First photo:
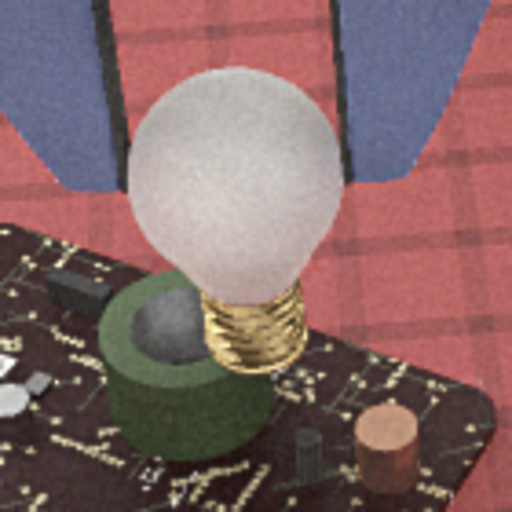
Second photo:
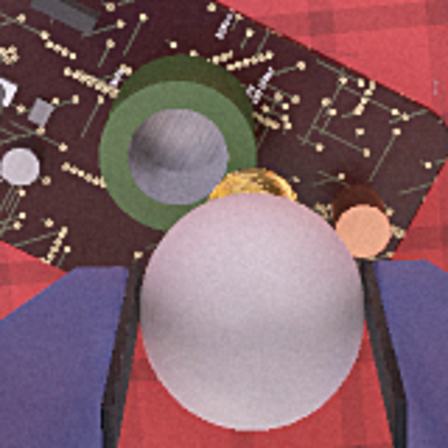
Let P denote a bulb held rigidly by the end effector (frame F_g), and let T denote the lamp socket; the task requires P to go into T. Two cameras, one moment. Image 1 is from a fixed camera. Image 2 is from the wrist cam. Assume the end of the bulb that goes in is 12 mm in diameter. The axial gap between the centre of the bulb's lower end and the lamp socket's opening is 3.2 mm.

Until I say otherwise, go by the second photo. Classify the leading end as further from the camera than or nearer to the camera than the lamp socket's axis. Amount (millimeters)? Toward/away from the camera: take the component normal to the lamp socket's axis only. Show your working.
The second photo: leading end at (252, 209), lamp socket at (177, 157)
The first photo: leading end at (257, 340), lamp socket at (182, 326)
Let g be the gap along the axis, d the offset away from the second photo's camera, and s the offset to the right in the second photo
s ≈ 10.1 mm
In the second photo it looks 5.2 mm out along the axis: 0.34 g + 0.94 d - 0.09 s = 5.2
In the first photo it looks -3.0 mm out along the axis: 0.71 g - 0.68 d - 0.17 s = -3.0
Solving: g = 3.3 mm, d = 5.3 mm
So: Further, 5.3 mm
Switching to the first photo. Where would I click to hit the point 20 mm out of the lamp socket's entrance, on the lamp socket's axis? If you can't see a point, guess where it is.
(165, 204)
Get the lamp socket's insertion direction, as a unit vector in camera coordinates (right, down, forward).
[0.02, 0.75, 0.67]
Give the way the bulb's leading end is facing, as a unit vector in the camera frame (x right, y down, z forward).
[0.03, 0.74, 0.67]
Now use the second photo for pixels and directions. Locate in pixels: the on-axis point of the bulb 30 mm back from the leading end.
(251, 324)
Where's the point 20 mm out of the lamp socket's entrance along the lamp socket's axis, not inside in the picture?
(168, 217)
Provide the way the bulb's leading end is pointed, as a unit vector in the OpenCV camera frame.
[0.00, -0.15, 0.99]
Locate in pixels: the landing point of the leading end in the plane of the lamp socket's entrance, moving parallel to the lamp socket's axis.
(252, 200)
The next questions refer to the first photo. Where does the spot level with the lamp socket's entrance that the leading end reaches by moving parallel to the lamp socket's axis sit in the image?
(260, 359)
